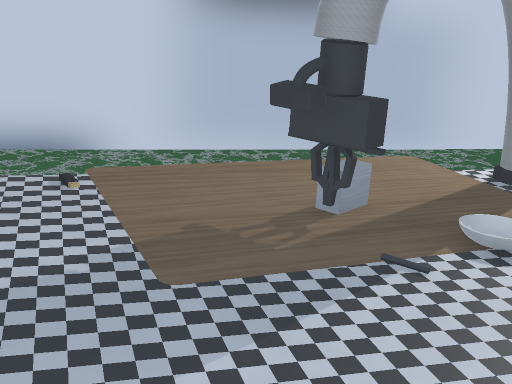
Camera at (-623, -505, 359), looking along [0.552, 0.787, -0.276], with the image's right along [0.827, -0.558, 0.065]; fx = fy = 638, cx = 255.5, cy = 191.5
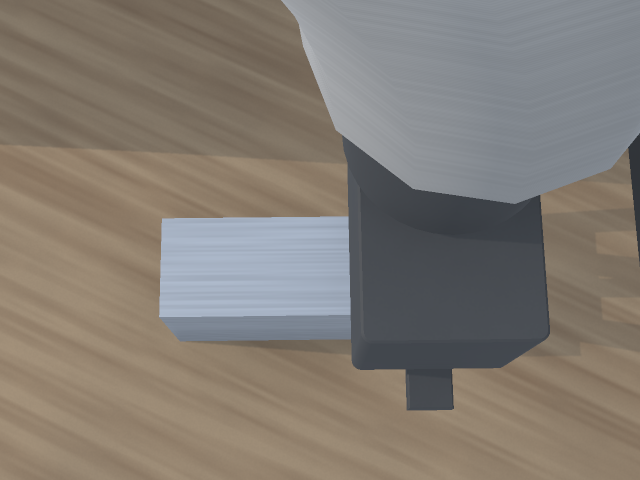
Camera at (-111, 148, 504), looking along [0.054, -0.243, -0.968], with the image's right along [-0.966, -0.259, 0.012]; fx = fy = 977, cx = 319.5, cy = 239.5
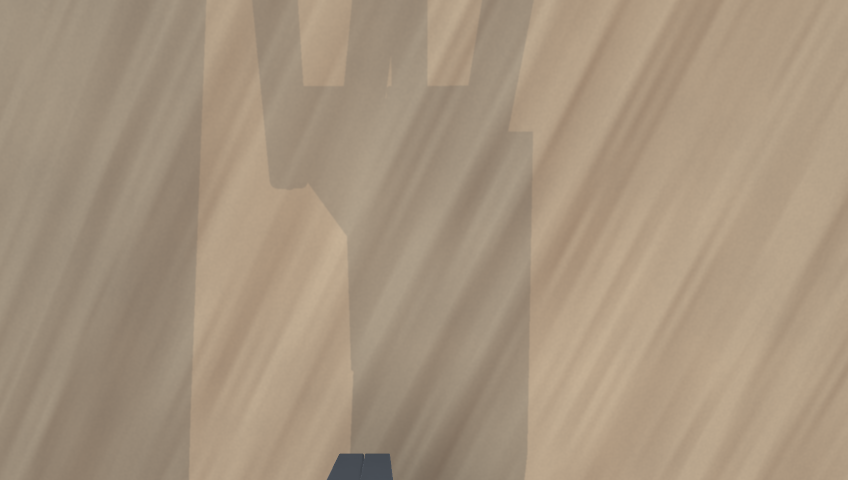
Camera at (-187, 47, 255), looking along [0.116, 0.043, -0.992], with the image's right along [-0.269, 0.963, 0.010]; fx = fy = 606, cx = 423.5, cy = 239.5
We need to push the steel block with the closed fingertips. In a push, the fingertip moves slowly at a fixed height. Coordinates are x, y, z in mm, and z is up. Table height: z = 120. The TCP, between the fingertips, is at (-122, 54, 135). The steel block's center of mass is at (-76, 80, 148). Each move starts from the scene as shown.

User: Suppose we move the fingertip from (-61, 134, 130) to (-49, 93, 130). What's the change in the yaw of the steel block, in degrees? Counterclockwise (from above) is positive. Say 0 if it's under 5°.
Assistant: -44

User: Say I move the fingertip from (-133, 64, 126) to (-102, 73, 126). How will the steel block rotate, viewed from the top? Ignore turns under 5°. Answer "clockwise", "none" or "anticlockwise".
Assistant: none

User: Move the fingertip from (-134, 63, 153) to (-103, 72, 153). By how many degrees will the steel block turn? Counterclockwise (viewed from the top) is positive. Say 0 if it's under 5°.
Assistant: 0

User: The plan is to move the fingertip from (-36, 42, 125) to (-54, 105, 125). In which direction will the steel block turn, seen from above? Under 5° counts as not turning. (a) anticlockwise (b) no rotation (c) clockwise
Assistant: a

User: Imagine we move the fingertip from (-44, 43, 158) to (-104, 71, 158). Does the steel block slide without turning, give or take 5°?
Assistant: No.

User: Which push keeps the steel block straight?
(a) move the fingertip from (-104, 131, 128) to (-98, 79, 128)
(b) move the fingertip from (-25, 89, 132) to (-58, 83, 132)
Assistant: (b)
